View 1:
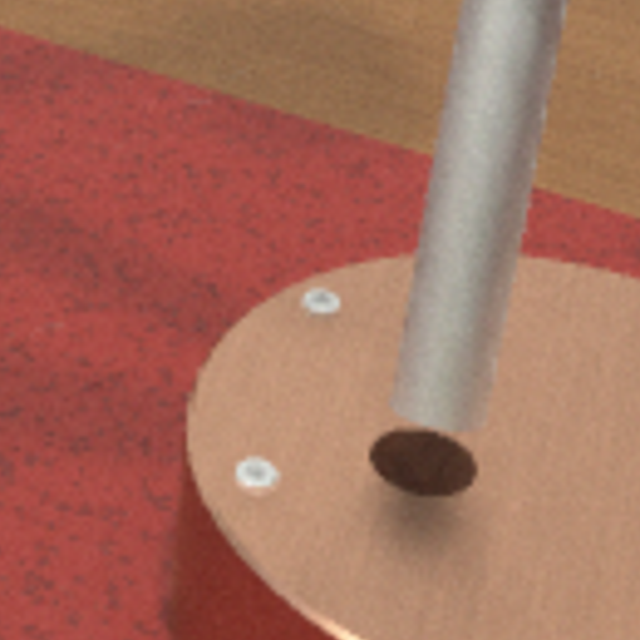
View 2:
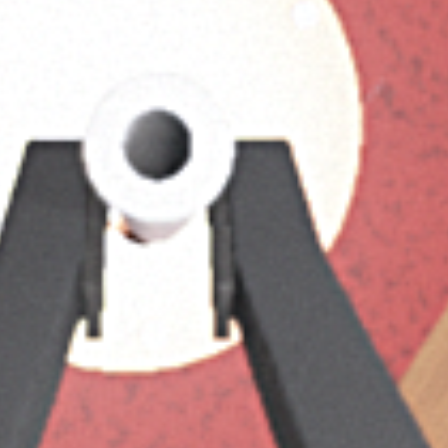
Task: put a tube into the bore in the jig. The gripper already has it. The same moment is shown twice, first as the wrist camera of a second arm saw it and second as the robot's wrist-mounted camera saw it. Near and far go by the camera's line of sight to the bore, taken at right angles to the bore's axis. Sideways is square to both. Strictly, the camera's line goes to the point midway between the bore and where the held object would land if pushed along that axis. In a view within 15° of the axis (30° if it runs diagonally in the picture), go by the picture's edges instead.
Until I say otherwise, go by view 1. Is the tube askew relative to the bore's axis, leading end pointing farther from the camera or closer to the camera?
closer
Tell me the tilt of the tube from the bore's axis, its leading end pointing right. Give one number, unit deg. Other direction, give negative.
0
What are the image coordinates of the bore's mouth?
(423, 461)
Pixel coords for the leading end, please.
(437, 412)
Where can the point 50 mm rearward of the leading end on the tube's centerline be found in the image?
(507, 39)
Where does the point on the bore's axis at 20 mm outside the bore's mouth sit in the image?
(445, 340)
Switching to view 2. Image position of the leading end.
(157, 211)
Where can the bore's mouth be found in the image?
(145, 210)
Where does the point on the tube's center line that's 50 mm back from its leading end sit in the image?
(157, 197)
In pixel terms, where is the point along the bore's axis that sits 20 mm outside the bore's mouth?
(173, 220)
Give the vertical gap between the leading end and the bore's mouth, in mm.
8.5 mm
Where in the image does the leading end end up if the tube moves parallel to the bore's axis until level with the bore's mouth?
(146, 207)
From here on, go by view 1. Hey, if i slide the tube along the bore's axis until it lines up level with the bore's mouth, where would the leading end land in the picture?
(428, 462)
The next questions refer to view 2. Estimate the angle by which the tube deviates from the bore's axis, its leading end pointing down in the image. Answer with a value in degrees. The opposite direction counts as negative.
2
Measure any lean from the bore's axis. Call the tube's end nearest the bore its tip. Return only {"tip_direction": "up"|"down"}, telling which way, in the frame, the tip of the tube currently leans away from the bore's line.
{"tip_direction": "down"}
